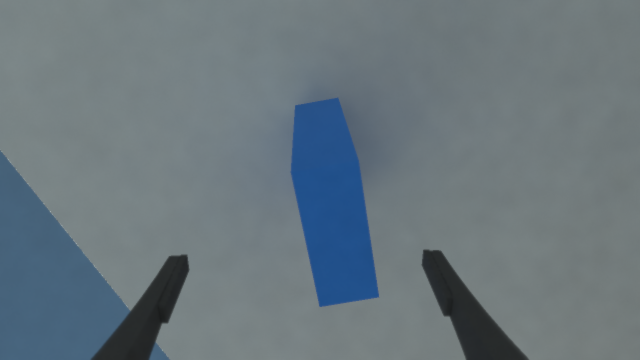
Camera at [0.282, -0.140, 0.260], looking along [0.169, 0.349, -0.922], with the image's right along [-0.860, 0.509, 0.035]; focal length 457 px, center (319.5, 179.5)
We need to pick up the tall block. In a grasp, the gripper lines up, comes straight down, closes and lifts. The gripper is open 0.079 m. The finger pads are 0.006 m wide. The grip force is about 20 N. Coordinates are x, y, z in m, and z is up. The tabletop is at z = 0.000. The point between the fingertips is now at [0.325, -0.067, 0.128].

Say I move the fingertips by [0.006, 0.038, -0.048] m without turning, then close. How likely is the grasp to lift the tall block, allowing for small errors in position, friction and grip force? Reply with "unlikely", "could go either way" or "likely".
could go either way
